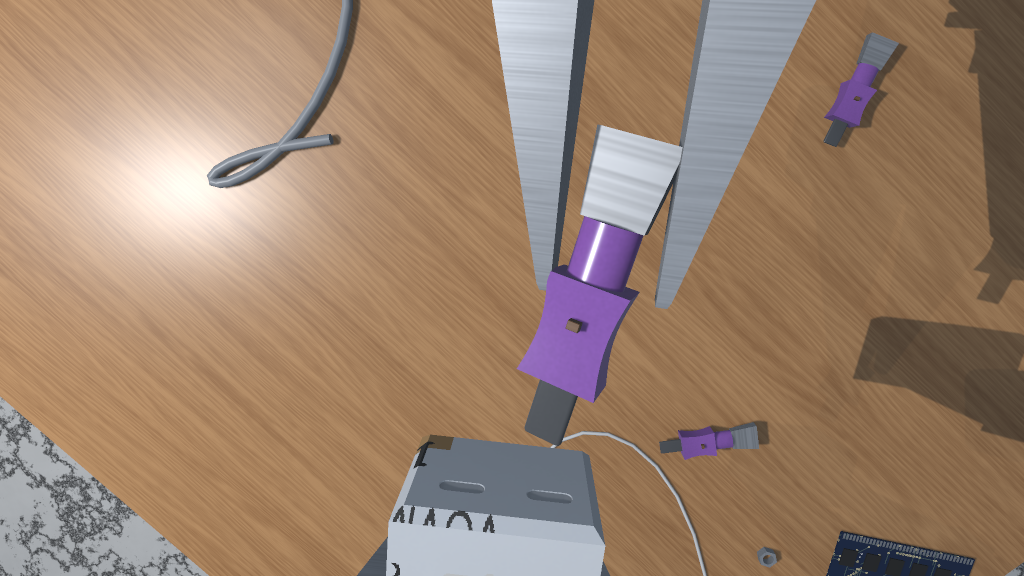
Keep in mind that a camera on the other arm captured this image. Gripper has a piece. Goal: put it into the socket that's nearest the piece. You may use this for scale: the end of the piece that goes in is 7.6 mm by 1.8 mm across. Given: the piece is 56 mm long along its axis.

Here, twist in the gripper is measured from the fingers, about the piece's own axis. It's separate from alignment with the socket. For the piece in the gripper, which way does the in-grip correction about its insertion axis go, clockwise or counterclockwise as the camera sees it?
counterclockwise

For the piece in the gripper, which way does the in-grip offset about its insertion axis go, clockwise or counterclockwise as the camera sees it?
clockwise

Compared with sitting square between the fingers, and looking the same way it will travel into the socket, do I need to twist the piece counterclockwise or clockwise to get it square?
counterclockwise

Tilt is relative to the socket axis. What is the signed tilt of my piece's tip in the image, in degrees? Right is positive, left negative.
-10.5°

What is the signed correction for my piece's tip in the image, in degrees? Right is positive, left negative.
10.5°

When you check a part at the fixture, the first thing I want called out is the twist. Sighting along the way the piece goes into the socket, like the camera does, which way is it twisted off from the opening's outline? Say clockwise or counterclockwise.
clockwise

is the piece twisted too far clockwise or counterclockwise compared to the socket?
clockwise

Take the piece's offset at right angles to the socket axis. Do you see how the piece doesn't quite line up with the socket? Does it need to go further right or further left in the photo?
It needs to go further right.

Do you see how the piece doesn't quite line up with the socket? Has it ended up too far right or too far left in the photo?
It's ended up too far left.
